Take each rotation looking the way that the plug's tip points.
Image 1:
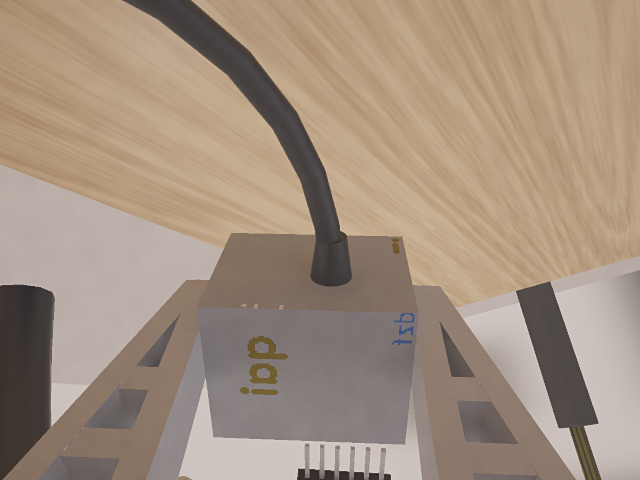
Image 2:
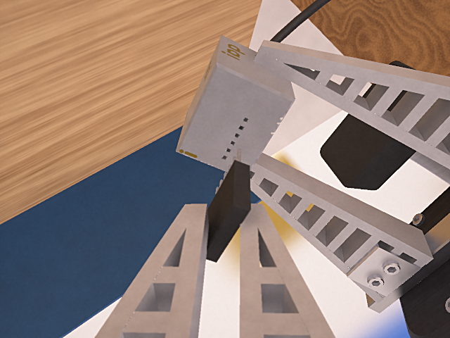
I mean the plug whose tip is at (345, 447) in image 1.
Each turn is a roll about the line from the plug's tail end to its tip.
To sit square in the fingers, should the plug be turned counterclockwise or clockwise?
Counterclockwise

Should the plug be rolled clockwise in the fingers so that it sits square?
No

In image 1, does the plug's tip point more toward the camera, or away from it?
Toward
